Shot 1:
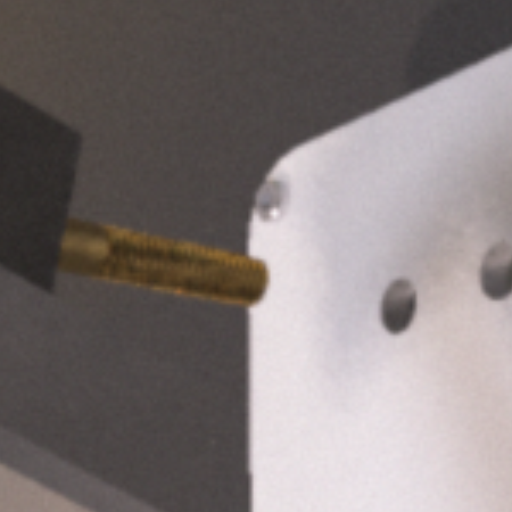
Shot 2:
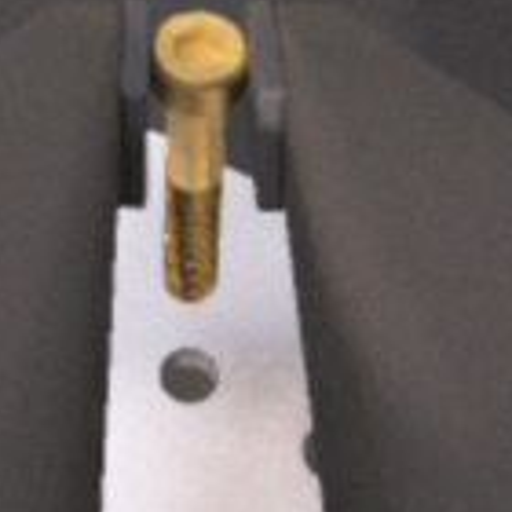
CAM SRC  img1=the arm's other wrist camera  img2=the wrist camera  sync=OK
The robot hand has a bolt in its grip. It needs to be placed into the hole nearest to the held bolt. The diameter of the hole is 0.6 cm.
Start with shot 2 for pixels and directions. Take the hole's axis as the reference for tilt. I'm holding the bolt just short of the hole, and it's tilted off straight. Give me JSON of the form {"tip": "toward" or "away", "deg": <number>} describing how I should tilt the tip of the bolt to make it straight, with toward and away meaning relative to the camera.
{"tip": "away", "deg": 1.7}
